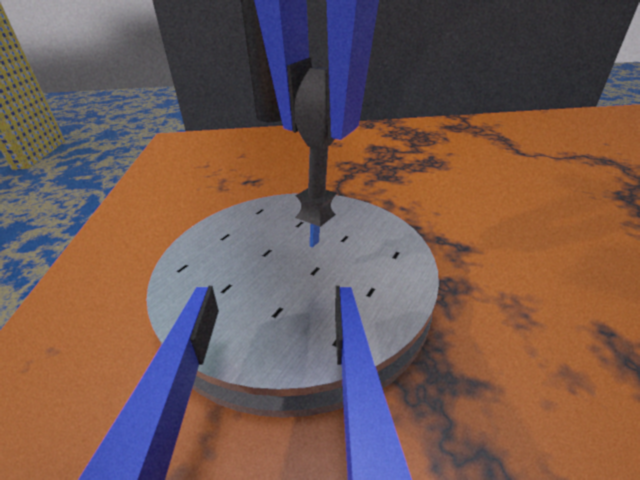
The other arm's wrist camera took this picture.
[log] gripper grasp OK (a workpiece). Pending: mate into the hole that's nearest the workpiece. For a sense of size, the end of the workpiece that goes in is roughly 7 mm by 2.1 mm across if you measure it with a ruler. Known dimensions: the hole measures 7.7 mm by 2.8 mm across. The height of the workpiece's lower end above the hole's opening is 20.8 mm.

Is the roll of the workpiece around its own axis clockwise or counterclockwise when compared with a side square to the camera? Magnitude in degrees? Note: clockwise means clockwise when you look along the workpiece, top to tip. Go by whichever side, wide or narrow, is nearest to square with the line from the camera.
Can't tell exactly from this view: somewhere between 35 deg clockwise and 4 deg clockwise. A closer look or another angle would help.

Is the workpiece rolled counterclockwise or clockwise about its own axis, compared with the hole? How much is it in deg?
Hard to tell from this view: somewhere between 9 deg clockwise and 21 deg counterclockwise. I'd look again from closer, or from another side.

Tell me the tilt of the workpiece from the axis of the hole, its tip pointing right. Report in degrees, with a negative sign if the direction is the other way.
-5

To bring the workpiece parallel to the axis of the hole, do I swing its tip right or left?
right

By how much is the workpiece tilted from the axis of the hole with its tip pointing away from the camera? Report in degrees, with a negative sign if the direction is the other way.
-4

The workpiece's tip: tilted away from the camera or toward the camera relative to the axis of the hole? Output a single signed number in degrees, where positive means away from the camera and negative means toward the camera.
-4

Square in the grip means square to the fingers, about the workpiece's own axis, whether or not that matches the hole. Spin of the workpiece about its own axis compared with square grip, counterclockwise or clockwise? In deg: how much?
Unclear from this view: probably between 8 deg clockwise and 23 deg counterclockwise. I'd look again from closer, or from another side.

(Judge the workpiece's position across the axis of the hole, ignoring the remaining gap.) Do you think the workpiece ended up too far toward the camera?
Yes

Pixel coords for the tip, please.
(314, 244)

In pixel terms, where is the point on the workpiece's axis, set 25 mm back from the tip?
(316, 203)

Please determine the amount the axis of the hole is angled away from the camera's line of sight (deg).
49 deg

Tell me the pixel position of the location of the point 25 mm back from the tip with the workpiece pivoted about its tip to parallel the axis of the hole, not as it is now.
(312, 205)

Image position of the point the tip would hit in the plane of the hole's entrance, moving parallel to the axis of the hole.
(315, 272)
